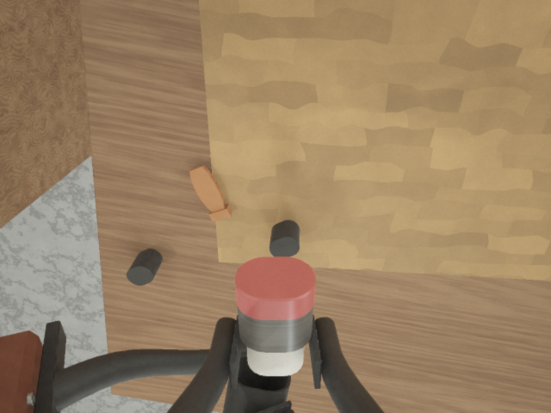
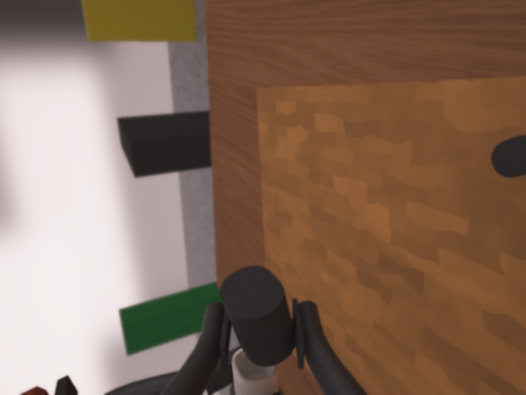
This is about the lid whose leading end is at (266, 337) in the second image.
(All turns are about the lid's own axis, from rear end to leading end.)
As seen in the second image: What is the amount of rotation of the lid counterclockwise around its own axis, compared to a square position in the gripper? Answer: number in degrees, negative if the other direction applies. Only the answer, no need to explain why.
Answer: 29
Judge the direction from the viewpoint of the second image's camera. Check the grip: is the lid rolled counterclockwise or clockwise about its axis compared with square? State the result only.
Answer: Counterclockwise
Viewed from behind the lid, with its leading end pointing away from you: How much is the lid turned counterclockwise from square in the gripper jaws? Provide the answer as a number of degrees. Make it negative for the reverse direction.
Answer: 29
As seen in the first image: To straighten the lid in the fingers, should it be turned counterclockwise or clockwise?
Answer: Counterclockwise
